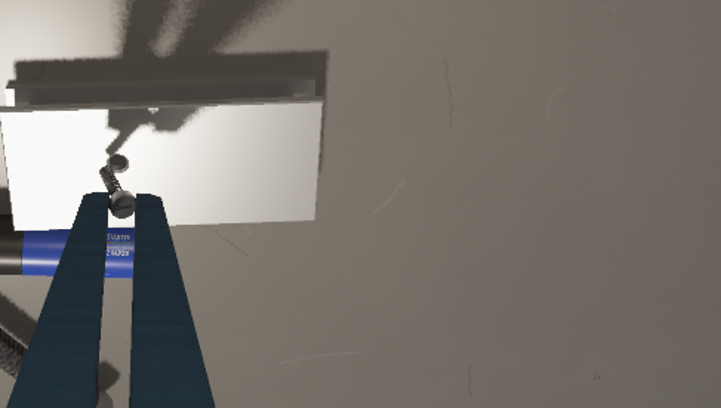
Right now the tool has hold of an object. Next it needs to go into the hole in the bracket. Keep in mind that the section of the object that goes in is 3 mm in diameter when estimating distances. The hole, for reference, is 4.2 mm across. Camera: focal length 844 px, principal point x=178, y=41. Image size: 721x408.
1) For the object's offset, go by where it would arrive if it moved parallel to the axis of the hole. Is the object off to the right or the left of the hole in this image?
The left
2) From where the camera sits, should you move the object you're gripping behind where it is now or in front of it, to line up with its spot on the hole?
Behind
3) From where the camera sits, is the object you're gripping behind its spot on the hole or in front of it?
In front
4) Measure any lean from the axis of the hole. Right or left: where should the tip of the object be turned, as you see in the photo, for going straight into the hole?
right
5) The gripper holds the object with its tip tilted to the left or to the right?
The tip is tilted to the left.
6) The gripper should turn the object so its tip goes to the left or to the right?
So the tip goes to the right.
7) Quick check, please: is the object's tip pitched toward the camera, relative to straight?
No
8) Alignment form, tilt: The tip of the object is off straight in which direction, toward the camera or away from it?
The tip is off straight by 8° away from the camera.
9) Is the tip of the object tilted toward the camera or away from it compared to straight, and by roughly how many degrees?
Away from the camera, 8°
